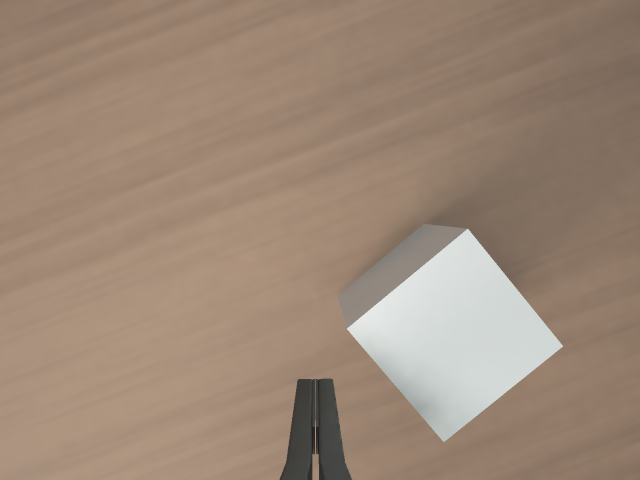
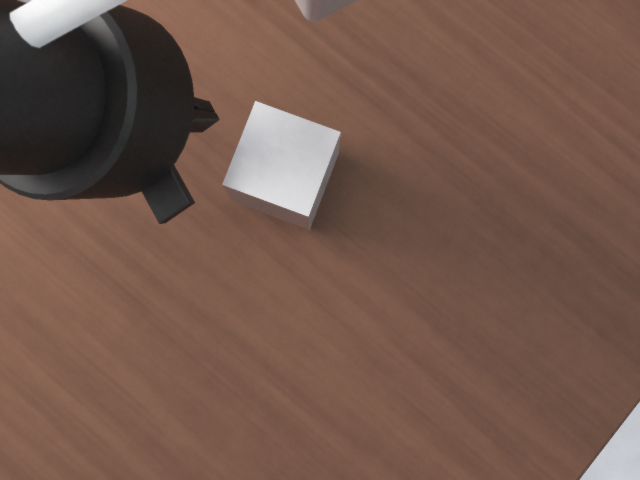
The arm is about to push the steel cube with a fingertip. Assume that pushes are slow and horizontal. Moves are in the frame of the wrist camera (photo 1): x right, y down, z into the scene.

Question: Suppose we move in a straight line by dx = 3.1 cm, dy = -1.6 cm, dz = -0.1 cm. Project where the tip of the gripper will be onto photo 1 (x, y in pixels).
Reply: [405, 346]

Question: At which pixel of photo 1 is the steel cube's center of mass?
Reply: [432, 316]

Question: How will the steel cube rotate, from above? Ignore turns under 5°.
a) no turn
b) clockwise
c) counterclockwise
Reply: a

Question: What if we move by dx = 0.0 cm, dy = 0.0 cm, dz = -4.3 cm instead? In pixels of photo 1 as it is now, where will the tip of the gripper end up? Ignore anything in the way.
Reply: [313, 464]

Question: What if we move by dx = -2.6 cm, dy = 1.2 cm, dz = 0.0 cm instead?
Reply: [240, 428]

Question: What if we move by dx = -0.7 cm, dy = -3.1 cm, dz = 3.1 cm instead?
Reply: [299, 289]

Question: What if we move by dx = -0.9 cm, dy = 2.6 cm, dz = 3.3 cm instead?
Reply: [293, 423]

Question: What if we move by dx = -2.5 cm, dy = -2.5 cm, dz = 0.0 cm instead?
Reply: [242, 317]
